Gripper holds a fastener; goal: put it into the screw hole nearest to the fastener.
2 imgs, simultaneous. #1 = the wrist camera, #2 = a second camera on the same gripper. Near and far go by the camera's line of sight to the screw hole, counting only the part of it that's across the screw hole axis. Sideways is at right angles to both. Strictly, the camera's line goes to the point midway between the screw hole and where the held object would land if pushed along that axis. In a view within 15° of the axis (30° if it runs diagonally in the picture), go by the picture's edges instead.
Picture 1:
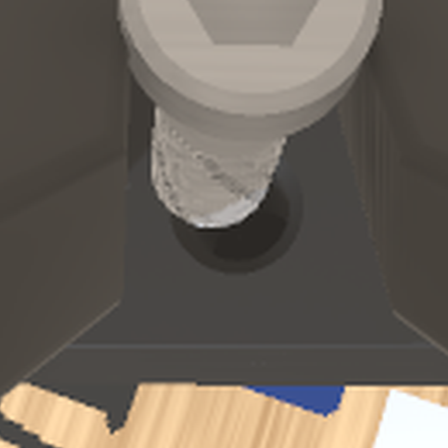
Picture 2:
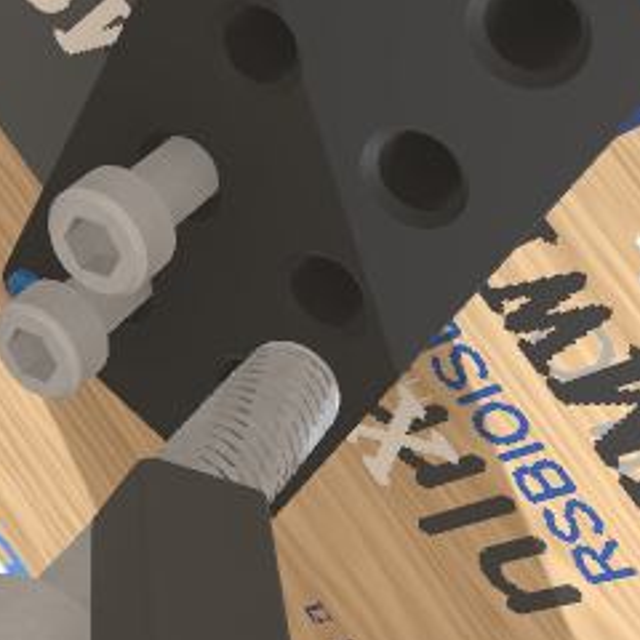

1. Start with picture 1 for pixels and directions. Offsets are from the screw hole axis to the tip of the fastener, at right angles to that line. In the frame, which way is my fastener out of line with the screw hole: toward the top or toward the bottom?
bottom
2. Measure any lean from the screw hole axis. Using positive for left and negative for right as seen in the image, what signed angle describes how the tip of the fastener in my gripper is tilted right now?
9°
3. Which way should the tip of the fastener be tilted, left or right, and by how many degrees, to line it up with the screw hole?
Right, 9 degrees
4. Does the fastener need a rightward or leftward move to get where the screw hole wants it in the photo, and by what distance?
Leftward, 1.4 mm
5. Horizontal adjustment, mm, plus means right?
-1.4 mm
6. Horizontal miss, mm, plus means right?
1.4 mm
